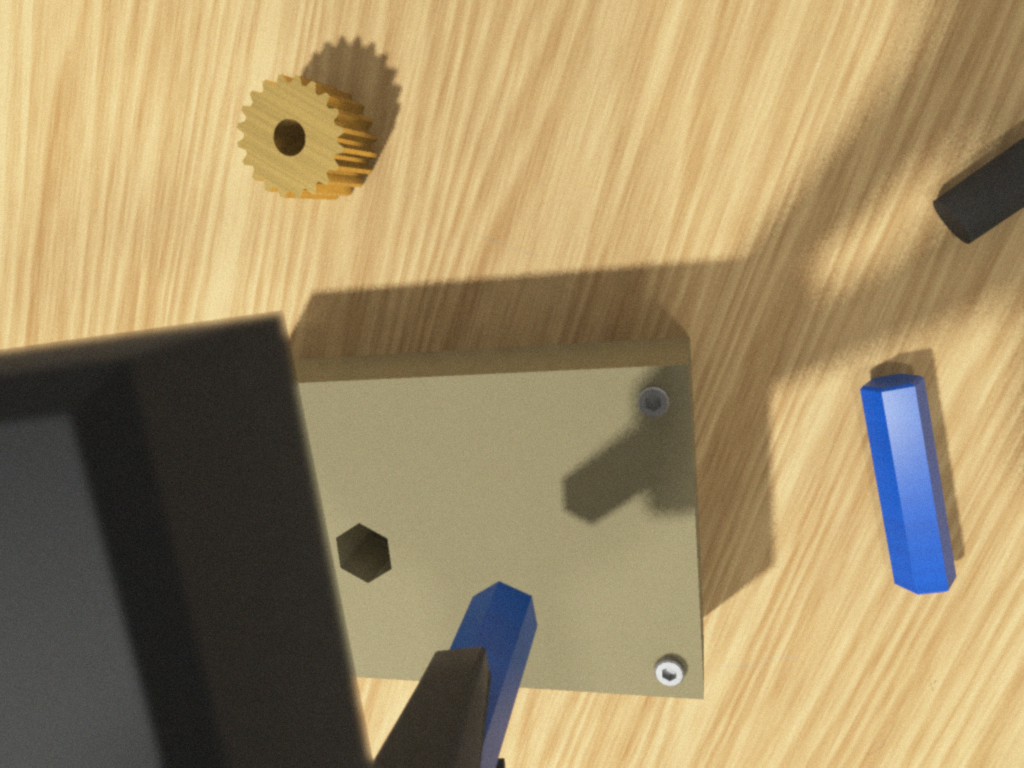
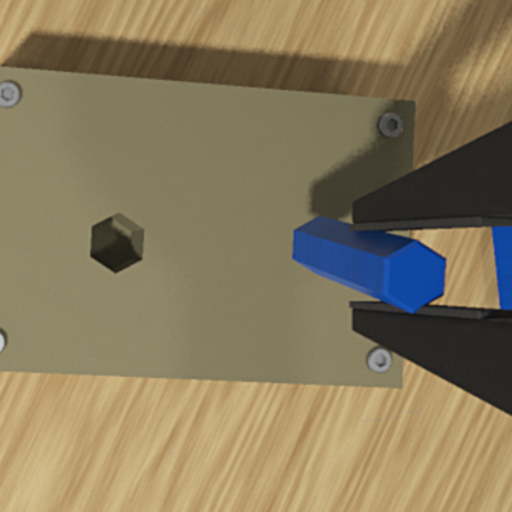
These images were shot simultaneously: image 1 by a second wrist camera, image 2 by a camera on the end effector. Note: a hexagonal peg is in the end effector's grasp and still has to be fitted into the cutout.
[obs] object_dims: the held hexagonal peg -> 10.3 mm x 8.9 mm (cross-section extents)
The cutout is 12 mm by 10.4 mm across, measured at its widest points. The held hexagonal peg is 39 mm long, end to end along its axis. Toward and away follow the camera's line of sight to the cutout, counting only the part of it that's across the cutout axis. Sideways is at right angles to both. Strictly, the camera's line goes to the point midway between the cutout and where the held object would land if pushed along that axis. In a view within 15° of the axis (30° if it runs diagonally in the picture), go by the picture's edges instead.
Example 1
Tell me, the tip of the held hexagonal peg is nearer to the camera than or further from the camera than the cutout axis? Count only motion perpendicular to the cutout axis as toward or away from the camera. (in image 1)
Nearer
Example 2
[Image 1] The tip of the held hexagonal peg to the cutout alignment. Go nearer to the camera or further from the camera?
Further
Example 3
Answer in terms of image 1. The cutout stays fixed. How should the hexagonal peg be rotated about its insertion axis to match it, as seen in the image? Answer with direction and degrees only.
clockwise 3 degrees
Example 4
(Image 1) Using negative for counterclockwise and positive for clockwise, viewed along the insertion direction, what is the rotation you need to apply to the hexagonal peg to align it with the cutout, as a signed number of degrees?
+3°
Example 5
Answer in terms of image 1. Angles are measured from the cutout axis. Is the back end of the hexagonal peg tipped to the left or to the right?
right
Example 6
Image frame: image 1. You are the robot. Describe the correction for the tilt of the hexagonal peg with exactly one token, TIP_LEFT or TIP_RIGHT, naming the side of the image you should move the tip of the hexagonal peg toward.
TIP_RIGHT
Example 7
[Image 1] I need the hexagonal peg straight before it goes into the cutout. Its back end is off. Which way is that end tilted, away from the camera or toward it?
Away from the camera.
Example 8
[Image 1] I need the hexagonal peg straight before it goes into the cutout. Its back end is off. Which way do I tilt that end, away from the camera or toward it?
Toward the camera.
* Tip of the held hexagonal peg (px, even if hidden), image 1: [505, 608]
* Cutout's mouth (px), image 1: [363, 553]
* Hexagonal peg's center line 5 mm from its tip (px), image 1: [497, 630]
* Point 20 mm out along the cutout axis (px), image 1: [309, 608]
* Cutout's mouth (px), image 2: [117, 242]
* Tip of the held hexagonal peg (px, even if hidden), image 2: [316, 244]
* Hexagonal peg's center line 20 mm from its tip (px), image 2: [361, 259]
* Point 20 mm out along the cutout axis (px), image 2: [135, 240]
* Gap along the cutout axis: 2.01 cm
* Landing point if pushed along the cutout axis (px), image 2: [279, 246]
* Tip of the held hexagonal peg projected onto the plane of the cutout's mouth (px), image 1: [535, 549]
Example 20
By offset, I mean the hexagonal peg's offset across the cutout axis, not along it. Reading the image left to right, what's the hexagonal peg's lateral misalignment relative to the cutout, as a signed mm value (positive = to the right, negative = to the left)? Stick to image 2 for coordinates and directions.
+32.5 mm
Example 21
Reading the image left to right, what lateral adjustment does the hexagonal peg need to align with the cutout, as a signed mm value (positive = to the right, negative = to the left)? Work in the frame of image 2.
-32.5 mm
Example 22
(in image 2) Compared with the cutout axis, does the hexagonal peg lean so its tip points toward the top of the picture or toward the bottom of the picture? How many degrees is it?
Up, 8 degrees
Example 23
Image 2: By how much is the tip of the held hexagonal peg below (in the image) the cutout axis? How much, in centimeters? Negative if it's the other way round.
0.06
